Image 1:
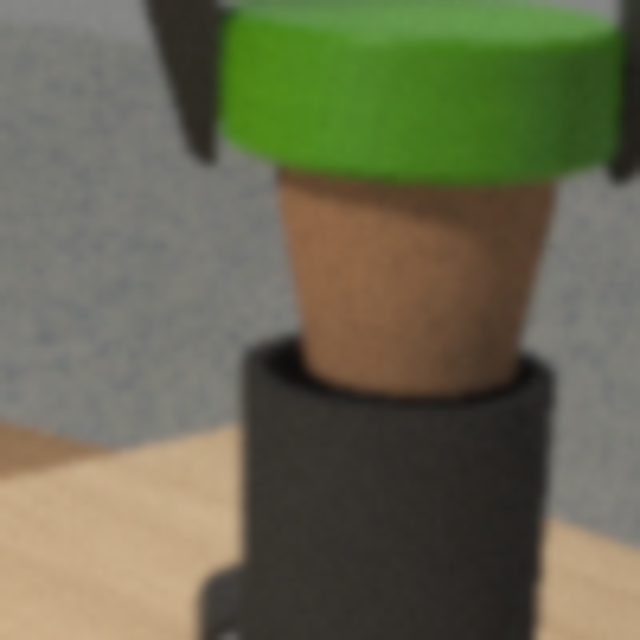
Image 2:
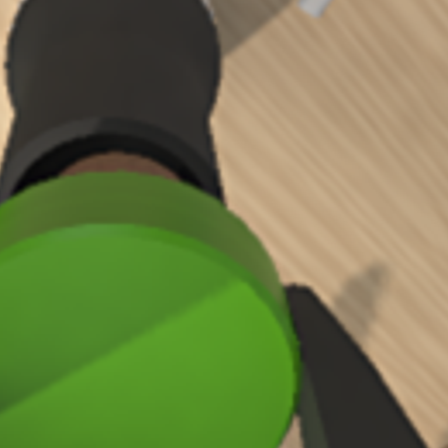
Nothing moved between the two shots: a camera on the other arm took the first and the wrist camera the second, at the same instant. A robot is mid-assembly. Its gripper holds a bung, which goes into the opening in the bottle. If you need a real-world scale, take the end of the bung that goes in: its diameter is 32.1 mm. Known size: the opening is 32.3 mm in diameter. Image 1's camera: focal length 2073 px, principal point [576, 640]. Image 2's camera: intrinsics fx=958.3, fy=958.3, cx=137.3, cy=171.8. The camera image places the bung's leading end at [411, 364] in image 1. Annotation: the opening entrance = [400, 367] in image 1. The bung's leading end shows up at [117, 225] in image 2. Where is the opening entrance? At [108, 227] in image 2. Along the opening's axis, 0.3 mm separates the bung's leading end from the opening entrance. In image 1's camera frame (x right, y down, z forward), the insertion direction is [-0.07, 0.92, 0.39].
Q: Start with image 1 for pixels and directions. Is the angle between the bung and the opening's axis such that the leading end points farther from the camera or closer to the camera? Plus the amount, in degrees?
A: 0°

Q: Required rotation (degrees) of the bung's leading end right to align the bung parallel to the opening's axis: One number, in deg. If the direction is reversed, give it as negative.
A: -1

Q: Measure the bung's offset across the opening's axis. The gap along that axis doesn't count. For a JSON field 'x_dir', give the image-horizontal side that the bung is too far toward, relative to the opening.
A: right

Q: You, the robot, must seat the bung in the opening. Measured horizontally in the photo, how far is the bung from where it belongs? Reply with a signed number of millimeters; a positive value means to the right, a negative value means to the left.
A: +1.3 mm
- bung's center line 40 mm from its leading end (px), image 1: [423, 15]
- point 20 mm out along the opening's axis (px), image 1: [407, 198]
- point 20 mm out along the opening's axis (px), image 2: [106, 300]
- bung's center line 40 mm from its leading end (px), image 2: [111, 392]
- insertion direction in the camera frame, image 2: [-0.01, -0.44, 0.90]
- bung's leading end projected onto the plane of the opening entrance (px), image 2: [117, 224]
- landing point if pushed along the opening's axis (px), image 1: [411, 366]

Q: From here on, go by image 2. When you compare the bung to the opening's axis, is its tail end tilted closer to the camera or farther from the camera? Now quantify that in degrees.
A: 0°
